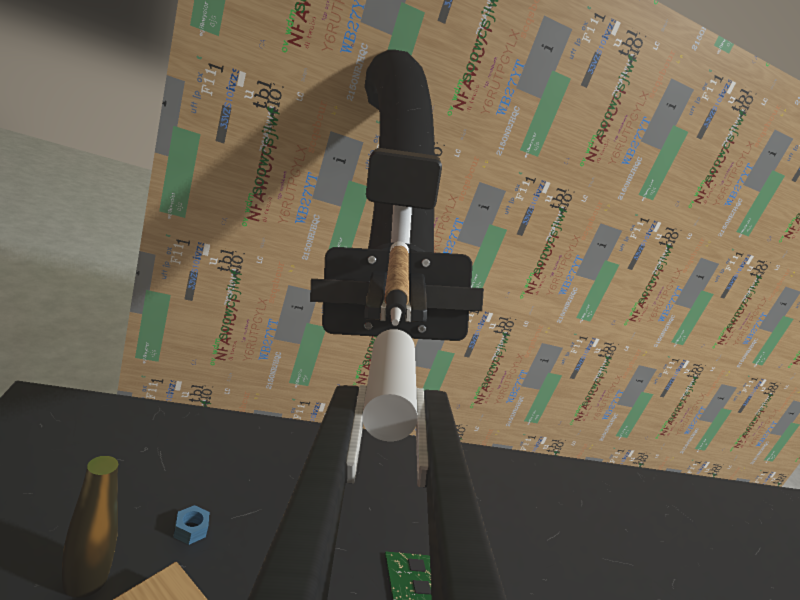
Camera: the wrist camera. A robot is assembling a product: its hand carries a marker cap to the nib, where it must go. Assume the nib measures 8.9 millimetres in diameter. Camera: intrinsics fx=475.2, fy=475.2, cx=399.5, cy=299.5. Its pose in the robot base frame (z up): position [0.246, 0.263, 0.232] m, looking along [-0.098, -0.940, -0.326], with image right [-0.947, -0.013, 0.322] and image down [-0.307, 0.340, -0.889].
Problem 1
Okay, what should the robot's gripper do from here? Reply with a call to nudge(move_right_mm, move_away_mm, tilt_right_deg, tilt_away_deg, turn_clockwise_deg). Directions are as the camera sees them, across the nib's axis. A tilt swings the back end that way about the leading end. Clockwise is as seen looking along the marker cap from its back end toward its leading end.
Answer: nudge(0.0, 0.0, 0, 0, 0)
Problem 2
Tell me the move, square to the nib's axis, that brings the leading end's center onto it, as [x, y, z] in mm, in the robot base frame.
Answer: [0.0, 0.0, 0.0]
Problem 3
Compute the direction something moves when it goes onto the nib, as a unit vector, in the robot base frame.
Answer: [0.00, -1.00, 0.00]
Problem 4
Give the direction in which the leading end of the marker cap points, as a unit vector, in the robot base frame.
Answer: [0.00, -1.00, 0.00]
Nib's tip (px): [395, 322]
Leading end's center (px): [393, 348]
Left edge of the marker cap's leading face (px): [373, 347]
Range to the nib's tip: 18.2 cm
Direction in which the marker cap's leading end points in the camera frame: [0.01, -0.34, 0.94]
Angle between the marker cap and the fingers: 0 degrees
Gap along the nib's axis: 22.7 mm
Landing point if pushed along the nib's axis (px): [395, 322]
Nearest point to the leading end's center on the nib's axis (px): [393, 348]
